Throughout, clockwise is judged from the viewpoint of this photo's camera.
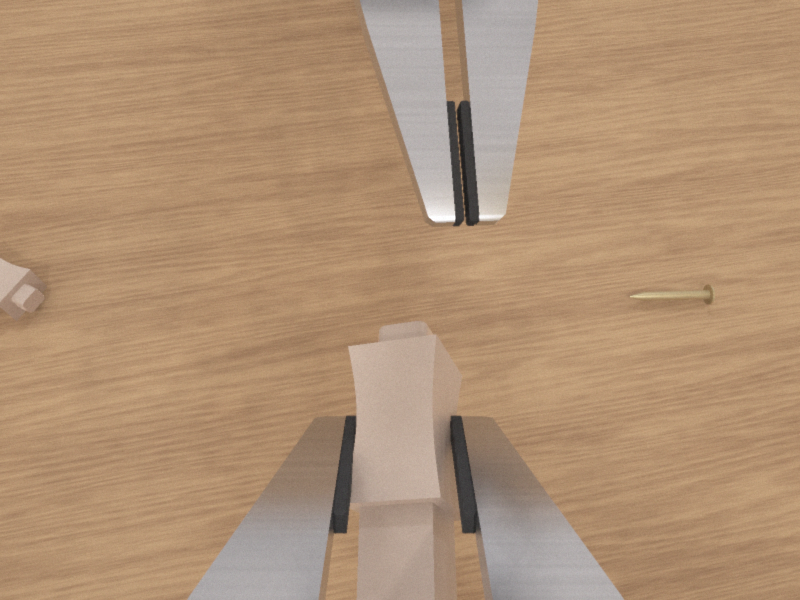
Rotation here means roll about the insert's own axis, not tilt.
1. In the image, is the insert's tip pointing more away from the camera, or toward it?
Away
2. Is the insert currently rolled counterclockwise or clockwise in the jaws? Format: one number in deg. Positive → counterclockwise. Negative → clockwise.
17.9
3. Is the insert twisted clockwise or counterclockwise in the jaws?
Counterclockwise
